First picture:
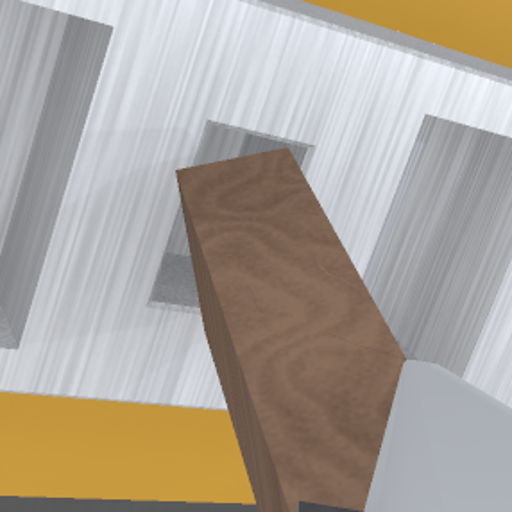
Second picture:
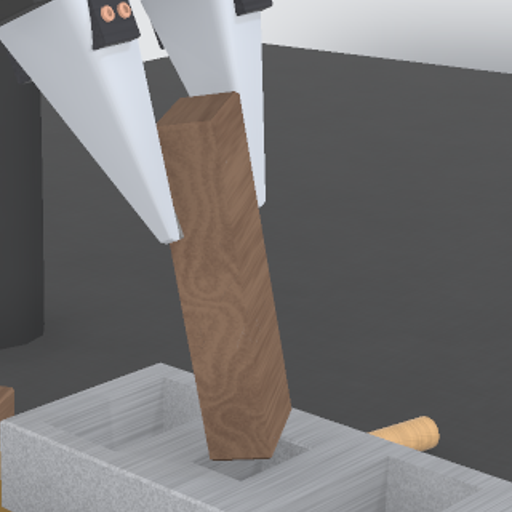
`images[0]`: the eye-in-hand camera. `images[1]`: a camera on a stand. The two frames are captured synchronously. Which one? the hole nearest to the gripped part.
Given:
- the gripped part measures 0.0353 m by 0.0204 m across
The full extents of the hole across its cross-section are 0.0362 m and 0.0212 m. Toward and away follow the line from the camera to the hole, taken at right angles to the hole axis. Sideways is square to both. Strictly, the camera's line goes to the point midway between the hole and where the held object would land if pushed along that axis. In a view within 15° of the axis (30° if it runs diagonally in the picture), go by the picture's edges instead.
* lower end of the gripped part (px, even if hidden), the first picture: (243, 239)
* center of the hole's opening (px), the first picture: (231, 226)
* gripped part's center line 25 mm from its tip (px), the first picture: (274, 314)
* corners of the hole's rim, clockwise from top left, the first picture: (210, 125), (310, 149), (250, 316), (152, 303)
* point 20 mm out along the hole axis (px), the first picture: (271, 270)
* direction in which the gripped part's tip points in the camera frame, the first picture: [-0.28, -0.49, 0.83]
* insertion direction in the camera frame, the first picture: [-0.43, -0.38, 0.82]
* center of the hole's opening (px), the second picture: (251, 453)
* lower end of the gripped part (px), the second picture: (252, 437)
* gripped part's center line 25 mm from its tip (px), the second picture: (240, 368)
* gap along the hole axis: 6.1 mm
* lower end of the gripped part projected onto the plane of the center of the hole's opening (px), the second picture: (251, 453)
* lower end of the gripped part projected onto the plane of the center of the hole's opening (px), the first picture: (232, 226)
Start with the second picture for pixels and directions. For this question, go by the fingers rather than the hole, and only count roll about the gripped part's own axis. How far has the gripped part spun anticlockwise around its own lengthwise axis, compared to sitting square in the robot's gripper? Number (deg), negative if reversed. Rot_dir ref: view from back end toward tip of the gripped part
19
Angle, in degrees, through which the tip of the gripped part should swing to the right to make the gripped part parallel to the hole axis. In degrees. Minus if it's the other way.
-10
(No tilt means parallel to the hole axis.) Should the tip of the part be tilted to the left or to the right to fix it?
The tip should be tilted to the left.
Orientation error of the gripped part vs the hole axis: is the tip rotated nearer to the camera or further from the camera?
further
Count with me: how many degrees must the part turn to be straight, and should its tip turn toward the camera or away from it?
2 degrees, toward the camera.
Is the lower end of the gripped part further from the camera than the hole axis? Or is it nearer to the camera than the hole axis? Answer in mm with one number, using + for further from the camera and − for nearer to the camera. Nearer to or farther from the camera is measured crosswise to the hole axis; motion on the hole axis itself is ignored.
-0.1
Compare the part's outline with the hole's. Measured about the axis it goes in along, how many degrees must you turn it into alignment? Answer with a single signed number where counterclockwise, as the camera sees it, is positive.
-28 degrees
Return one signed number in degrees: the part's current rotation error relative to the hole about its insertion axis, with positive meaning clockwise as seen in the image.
-28
